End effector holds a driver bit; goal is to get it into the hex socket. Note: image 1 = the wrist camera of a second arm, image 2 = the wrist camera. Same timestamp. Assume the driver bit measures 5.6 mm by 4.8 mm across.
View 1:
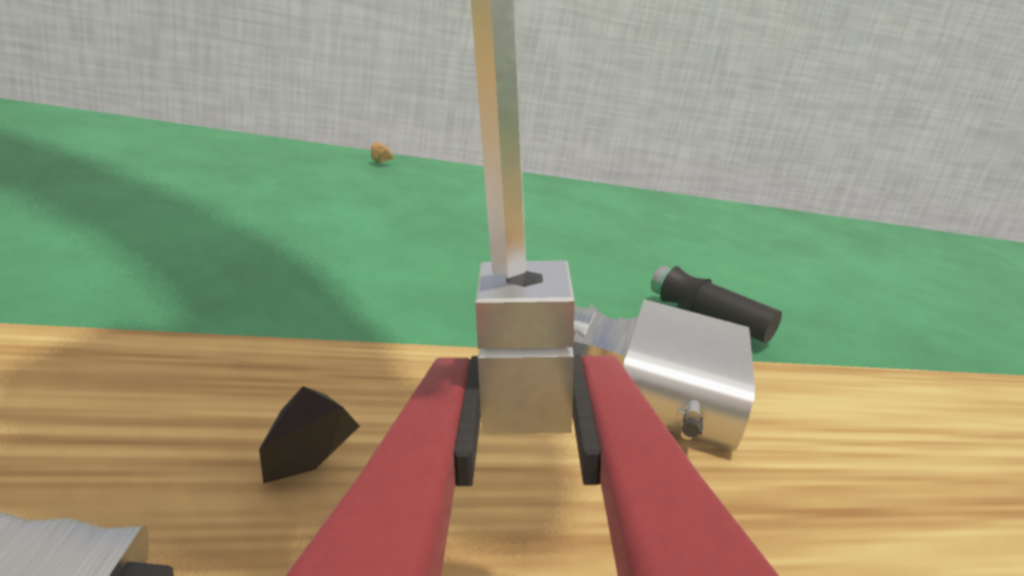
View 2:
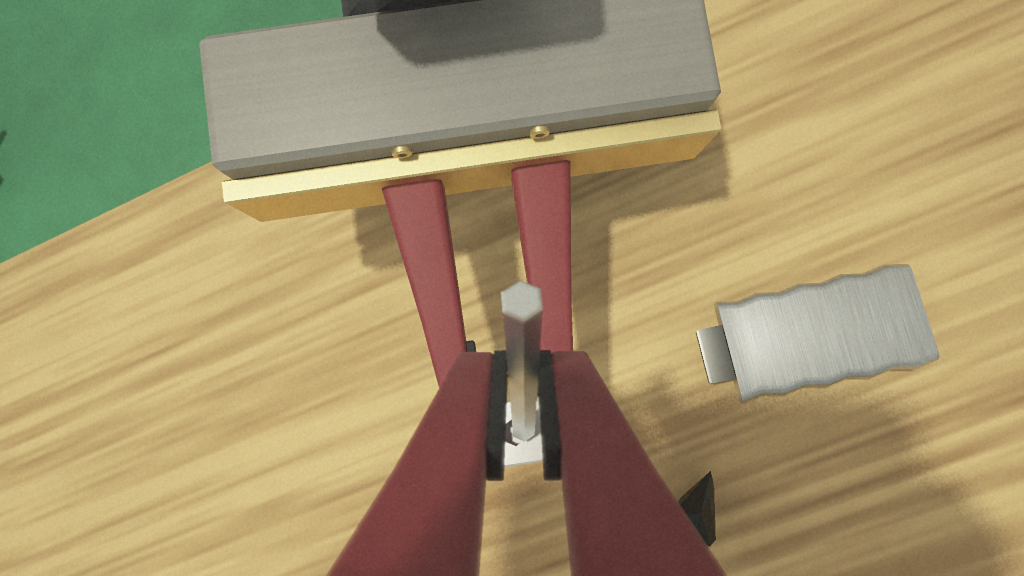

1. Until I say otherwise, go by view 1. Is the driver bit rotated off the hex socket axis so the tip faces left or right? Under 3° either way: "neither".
neither
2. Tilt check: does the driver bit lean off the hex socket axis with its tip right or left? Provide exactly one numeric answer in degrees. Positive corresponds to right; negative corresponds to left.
2
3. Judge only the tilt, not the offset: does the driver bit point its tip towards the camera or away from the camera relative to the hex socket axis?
away
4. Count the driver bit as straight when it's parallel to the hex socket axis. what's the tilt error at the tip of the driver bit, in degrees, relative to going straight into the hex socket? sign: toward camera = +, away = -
-11°
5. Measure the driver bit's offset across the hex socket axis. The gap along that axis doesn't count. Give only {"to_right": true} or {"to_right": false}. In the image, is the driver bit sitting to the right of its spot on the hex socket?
{"to_right": false}
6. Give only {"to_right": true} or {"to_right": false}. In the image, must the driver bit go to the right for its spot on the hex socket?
{"to_right": true}
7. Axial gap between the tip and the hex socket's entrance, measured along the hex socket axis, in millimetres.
2 mm
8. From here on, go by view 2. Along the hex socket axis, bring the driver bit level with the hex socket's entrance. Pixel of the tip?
(523, 430)
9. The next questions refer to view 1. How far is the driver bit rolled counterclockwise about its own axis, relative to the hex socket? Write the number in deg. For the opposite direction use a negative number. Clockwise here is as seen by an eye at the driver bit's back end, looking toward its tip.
-3
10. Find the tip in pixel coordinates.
(509, 268)
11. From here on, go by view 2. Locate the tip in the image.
(523, 429)
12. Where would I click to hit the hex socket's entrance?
(514, 432)
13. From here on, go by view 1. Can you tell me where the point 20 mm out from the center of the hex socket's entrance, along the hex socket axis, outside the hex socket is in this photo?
(522, 143)
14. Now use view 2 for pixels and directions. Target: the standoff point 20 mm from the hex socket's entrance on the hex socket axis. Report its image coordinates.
(513, 432)
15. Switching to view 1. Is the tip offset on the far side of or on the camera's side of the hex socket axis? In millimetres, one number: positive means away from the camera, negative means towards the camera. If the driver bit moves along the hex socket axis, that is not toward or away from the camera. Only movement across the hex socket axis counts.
0
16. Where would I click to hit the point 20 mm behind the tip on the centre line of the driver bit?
(501, 140)
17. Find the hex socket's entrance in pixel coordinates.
(524, 278)
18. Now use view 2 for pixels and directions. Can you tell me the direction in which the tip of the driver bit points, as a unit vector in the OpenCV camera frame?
[0.02, 0.40, 0.92]
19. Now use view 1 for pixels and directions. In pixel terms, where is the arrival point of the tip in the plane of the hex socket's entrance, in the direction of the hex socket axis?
(509, 279)
